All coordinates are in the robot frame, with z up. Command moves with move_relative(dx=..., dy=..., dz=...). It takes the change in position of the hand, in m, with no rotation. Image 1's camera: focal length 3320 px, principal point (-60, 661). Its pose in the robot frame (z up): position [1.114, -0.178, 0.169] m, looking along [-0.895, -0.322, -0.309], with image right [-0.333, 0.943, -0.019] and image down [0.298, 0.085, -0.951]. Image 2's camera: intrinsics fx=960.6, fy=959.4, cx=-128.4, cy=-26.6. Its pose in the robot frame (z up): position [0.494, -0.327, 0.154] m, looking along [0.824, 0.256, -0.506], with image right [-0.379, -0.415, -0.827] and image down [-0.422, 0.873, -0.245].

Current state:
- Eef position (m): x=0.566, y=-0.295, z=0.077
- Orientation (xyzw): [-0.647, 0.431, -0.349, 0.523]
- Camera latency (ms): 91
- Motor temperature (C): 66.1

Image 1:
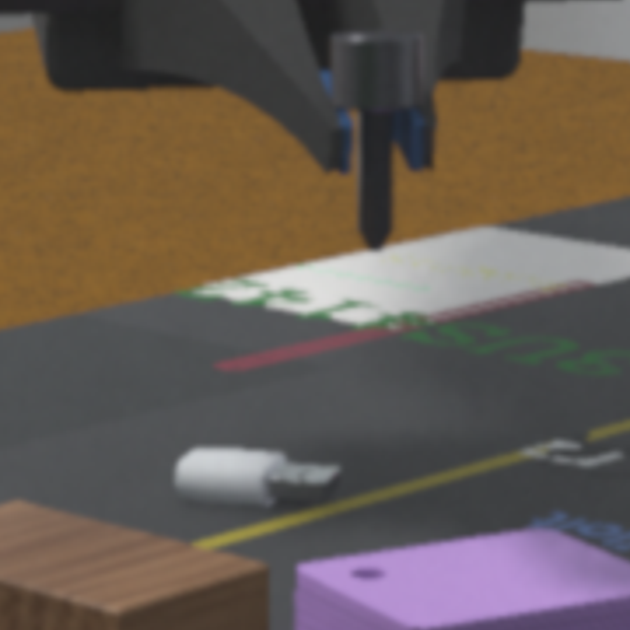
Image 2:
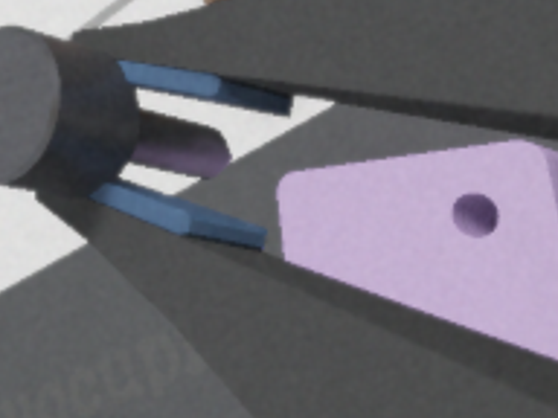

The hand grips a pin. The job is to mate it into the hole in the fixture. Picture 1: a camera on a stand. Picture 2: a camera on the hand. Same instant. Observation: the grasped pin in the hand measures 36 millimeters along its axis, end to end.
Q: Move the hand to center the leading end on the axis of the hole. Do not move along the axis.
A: move_relative(dx=0.000, dy=0.000, dz=0.000)
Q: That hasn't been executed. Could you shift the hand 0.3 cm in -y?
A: move_relative(dx=0.000, dy=-0.003, dz=0.000)
